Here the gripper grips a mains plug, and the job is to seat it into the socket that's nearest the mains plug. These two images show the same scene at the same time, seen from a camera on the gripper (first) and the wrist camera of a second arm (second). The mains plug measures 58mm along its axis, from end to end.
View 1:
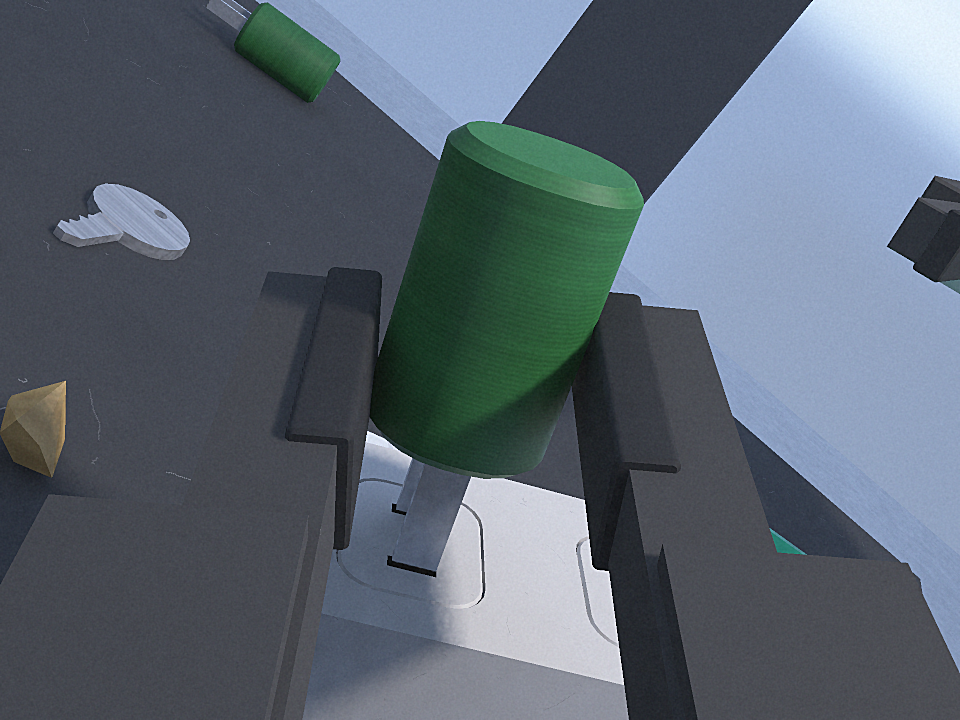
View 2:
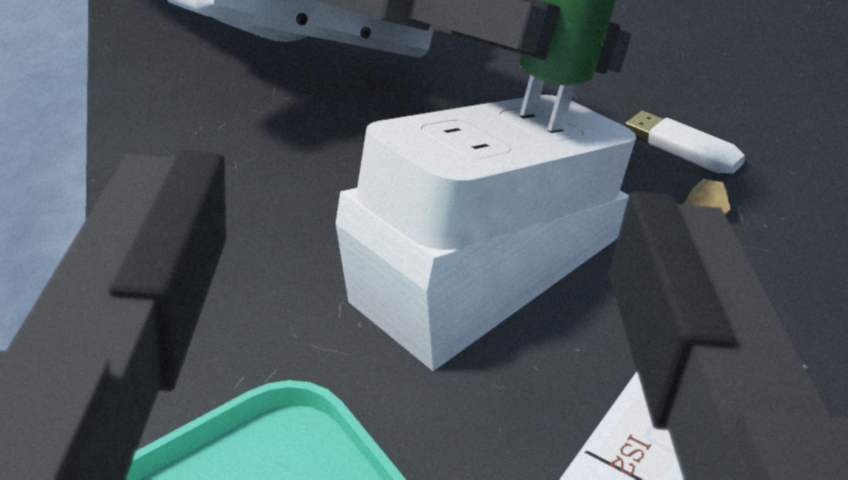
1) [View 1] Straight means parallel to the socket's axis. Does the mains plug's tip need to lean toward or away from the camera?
It needs to lean away from the camera.

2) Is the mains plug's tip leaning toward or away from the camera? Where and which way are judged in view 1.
It's leaning toward the camera.

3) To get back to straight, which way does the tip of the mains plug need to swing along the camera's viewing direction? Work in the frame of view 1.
Away from the camera
